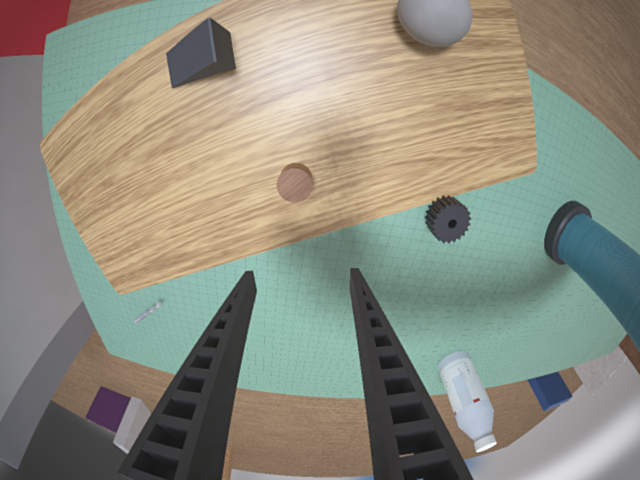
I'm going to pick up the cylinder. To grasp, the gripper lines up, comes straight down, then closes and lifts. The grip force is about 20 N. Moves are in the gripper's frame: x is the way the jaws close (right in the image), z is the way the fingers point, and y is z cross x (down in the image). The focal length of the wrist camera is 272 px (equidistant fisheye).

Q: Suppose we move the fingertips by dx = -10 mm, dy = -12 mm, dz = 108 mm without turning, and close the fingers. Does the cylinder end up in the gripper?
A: Yes
